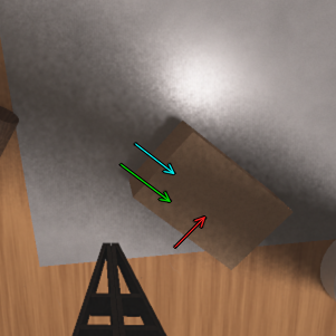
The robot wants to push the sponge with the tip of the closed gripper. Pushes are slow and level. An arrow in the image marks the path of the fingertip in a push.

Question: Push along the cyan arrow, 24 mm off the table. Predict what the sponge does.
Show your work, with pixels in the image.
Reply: The push goes from [135, 144] to [173, 173].
In the image, it goes mostly right.
The center of mass is at [207, 195]. Projected to the push's height, it's at [210, 200].
The push's line passes through the center of mass.
Pushing right, through the center of mass, slides it with almost no turn.
Answer: It slides along with almost no turn.
